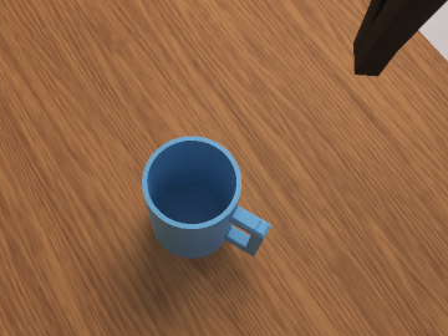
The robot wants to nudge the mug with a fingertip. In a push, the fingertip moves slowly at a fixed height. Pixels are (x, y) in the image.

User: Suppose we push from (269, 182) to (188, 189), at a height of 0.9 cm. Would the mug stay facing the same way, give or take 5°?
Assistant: No
